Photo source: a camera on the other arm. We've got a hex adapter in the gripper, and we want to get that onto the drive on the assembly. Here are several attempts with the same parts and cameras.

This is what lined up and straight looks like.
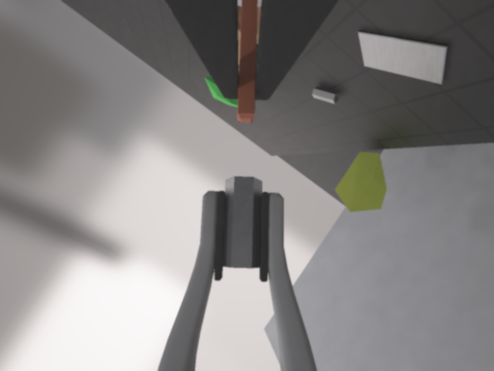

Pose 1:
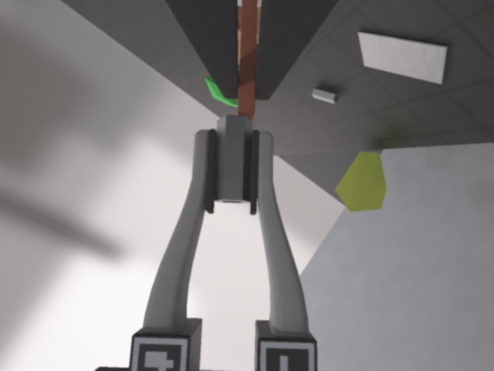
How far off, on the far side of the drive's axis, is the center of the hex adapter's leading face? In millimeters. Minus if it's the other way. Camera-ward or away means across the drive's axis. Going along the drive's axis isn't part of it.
-0.6
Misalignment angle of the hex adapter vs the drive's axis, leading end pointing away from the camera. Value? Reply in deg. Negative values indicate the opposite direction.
-3
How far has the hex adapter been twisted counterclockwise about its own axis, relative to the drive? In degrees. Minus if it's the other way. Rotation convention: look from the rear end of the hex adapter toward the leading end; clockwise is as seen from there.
-3
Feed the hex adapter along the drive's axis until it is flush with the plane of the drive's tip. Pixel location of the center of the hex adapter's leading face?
(235, 119)
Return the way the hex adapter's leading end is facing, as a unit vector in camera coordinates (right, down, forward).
[0.03, -0.99, 0.15]

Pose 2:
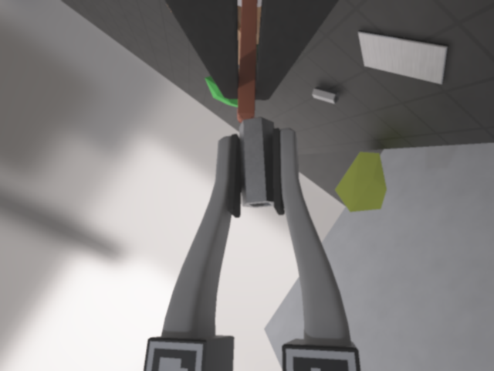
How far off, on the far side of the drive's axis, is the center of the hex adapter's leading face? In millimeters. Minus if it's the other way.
-0.6
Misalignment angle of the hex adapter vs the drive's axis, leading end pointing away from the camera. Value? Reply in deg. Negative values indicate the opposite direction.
1
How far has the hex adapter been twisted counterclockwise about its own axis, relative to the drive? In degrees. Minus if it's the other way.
17
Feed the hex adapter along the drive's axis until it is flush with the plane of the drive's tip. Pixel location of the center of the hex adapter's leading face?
(256, 120)
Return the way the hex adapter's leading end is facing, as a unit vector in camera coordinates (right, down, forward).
[-0.04, -0.97, 0.22]

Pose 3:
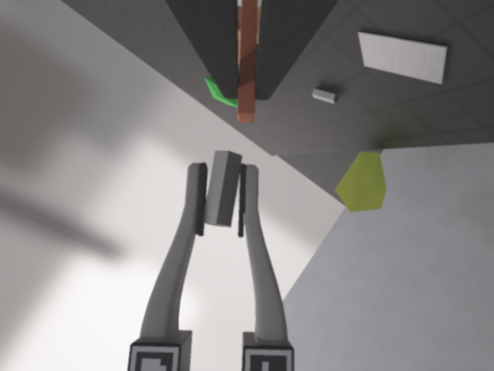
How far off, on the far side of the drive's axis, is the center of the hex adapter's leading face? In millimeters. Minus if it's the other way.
18.1
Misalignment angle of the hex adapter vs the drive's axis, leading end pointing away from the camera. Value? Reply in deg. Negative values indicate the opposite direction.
-1
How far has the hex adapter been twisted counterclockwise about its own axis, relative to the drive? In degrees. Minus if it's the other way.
-31
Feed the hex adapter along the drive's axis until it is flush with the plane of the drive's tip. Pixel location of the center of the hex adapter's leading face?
(229, 137)
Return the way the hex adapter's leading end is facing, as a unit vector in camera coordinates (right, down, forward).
[0.15, -0.97, 0.20]
